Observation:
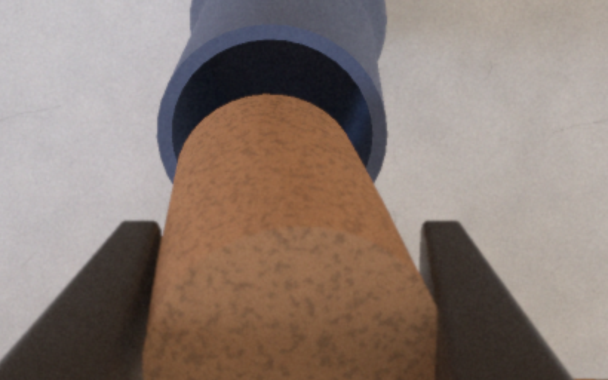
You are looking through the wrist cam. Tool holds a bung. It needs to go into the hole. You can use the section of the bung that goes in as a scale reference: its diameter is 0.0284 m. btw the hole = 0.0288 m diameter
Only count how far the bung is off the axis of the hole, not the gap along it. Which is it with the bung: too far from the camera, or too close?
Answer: Too far from the camera, 4.9 mm.
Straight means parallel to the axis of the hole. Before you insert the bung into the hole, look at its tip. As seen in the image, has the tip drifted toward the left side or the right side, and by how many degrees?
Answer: The left side, 7 degrees
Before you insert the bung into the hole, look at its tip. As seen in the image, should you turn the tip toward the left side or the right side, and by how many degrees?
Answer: The right side, 7 degrees
